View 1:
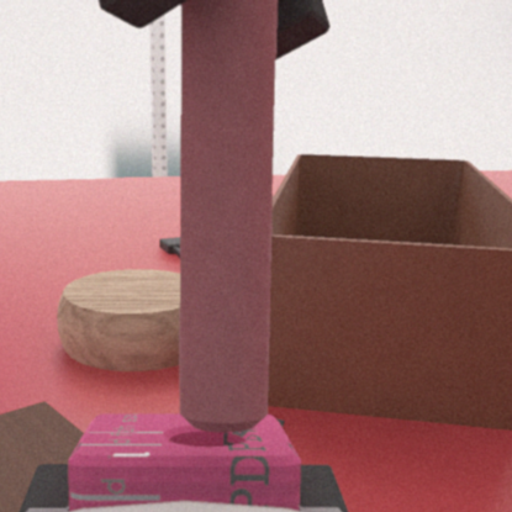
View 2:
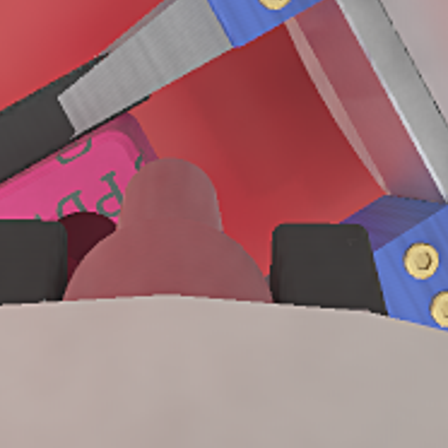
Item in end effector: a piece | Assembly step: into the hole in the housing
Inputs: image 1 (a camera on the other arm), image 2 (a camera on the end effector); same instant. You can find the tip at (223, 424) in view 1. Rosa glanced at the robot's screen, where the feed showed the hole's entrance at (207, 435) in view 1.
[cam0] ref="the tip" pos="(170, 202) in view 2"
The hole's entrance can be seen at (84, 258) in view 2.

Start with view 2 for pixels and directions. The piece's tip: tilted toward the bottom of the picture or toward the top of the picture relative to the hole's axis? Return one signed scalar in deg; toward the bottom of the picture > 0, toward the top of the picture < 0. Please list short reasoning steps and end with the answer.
Tip at (170, 202)
30 mm back along its center line: (169, 250)
If it were straight, that would be at (169, 250)
The difference has a component of 0.0 px toward the bottom of the picture
At about 9.25 px/mm, that's 0.0 / 9.25 = 0.0 mm
Its tail end leans asin(0.0 / 30) = 0° that way
Answer: 0
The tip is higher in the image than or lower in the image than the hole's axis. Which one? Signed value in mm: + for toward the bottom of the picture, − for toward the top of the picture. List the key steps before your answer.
Tip at (170, 202), hole at (84, 258)
Gap along the axis ≈ 5.1 mm
Pushed straight in, it lands at (170, 196)
Its miss has a component of 61.9 px toward the top of the picture
Scale that way ≈ 7.44 px/mm
Offset = 61.9 / 7.44 = 8.3 mm
Answer: -8.3
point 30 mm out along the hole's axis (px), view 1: (209, 245)
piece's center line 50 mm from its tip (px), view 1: (228, 44)
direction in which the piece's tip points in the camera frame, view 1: [-0.01, 0.99, 0.16]
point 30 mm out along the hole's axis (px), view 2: (66, 316)
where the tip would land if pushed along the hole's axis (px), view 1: (222, 460)
